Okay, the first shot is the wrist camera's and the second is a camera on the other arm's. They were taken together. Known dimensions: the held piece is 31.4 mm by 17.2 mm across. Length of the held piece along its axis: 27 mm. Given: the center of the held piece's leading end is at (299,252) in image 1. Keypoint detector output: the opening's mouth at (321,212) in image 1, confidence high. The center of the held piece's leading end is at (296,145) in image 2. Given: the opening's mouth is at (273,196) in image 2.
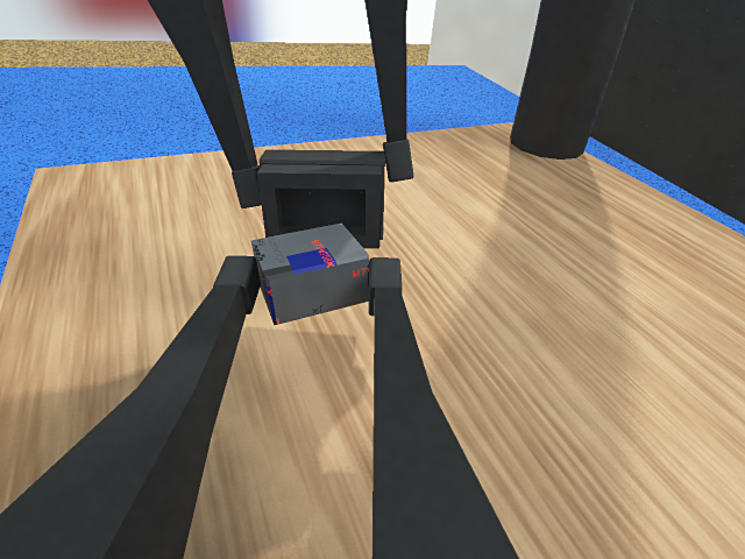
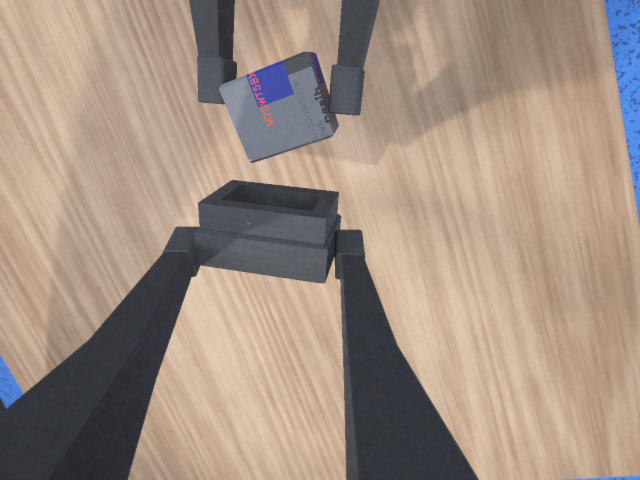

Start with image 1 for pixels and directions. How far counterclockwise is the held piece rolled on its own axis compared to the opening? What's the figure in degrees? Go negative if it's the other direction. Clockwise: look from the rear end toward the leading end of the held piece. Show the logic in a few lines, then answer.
Across its leading end, its midline runs from (257,261) to (340,244)
Matched to the opening, that would run from (257,260) to (340,245)
So it's rolled about 2° counterclockwise
Final answer: 2
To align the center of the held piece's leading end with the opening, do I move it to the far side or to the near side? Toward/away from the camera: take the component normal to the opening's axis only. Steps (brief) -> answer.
Image 1: leading end at (299,252), opening at (321,212)
Image 2: leading end at (296,145), opening at (273,196)
Let g be the gap along the axis, d the offset away from image 1's camera, and s the offset to the right in image 1
s ≈ -3.6 mm
In image 1 it looks 15.4 mm out along the axis: 0.42 g + 0.91 d + 0.02 s = 15.4
In image 2 it looks 18.5 mm out along the axis: 0.95 g + 0.26 d + 0.18 s = 18.5
Solving: g = 17.7 mm, d = 8.8 mm
Final answer: near side
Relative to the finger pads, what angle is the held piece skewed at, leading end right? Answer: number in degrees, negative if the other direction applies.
-22
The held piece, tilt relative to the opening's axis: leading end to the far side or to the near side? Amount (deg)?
far side, 9°
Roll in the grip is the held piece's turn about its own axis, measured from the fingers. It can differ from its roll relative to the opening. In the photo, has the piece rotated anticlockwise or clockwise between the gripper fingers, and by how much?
It has rotated 3° anticlockwise between the fingers.
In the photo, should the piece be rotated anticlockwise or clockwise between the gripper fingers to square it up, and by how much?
It should be rotated 3° clockwise between the fingers.
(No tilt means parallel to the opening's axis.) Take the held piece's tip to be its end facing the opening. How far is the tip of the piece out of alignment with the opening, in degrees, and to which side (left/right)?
21 degrees, left
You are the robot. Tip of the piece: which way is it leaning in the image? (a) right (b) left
b
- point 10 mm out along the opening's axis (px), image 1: (318,224)
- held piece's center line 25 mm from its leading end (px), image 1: (320,287)
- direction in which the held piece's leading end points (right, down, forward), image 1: [-0.38, -0.47, 0.80]
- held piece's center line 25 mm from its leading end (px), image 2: (270,74)
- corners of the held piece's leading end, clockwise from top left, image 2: (253,163), (265,153), (337,129), (332,136)
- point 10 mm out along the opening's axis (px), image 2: (273,169)
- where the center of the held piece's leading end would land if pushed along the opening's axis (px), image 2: (294,192)
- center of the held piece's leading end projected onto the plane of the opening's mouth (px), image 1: (306,230)
